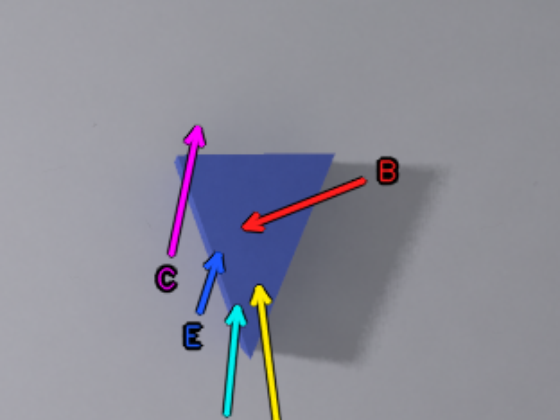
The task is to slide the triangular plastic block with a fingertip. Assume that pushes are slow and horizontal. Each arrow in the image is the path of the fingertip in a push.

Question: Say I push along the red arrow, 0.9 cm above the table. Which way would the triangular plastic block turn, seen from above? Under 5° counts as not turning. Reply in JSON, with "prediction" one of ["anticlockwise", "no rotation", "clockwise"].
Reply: {"prediction": "anticlockwise"}
